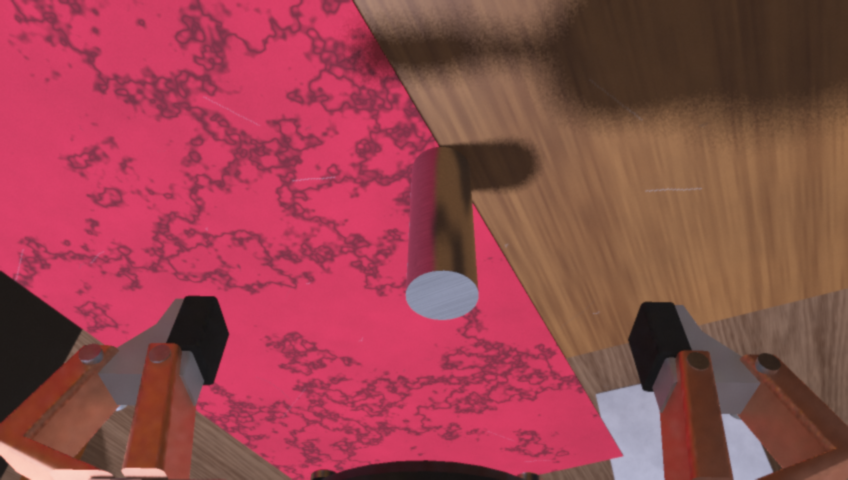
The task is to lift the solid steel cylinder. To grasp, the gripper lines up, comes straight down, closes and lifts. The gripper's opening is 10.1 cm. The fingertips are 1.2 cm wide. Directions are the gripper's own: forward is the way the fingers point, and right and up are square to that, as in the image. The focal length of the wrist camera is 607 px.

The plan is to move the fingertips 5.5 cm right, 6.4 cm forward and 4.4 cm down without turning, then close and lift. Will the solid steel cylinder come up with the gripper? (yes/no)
no

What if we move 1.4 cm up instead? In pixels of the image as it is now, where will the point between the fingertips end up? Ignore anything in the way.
(428, 279)

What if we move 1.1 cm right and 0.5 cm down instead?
(470, 330)

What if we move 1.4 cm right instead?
(484, 319)

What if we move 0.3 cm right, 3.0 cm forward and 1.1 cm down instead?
(438, 264)
